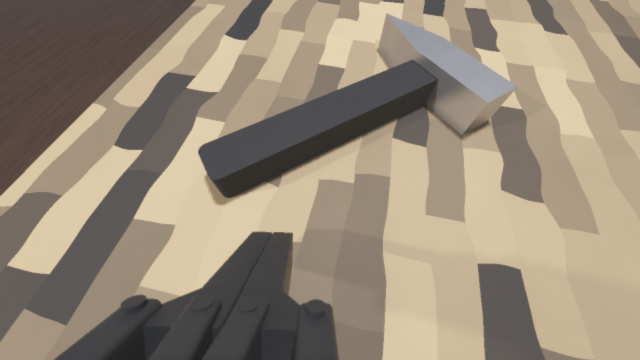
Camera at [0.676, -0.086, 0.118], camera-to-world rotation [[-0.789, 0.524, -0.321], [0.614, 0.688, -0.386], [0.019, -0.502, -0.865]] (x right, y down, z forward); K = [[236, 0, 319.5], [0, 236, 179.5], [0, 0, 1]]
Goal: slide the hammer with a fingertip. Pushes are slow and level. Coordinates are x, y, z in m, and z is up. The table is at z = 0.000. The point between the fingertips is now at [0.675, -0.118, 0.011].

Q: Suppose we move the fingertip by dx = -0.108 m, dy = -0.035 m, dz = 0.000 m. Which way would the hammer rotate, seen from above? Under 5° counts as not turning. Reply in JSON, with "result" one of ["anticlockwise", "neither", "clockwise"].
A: {"result": "clockwise"}
